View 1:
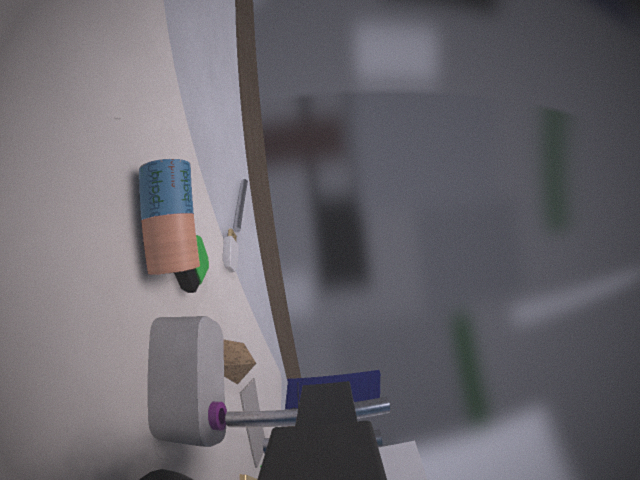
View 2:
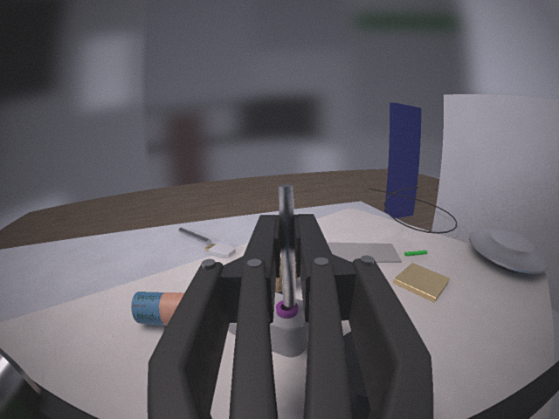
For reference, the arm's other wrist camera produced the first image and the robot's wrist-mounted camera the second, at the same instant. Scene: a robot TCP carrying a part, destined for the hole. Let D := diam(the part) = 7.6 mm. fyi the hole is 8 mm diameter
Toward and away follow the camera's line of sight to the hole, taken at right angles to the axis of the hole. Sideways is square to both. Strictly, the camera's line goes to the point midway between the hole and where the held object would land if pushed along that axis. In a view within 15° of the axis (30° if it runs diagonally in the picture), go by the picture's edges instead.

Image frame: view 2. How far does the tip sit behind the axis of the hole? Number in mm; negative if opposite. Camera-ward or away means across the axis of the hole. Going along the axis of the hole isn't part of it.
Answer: 0
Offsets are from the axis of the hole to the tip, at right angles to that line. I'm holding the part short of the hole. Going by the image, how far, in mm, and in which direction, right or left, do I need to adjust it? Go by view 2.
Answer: 2 mm, left
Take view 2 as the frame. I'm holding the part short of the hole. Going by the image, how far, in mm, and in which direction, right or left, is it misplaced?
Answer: 2 mm, right
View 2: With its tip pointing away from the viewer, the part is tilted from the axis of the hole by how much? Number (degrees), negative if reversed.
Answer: -2
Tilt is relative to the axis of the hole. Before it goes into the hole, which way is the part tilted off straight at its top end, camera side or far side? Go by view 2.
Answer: Far side
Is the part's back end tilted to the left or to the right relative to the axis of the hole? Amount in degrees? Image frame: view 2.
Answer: Left, 1 deg
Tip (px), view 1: (228, 419)
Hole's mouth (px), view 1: (221, 416)
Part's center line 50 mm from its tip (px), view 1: (340, 412)
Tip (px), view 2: (289, 303)
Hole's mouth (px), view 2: (286, 306)
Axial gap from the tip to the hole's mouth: 3 mm
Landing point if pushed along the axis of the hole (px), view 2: (289, 306)
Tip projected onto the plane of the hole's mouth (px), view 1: (222, 419)
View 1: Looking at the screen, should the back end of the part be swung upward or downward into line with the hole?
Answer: downward
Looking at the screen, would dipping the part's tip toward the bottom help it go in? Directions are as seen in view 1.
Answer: No
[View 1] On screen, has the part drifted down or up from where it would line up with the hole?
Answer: Down
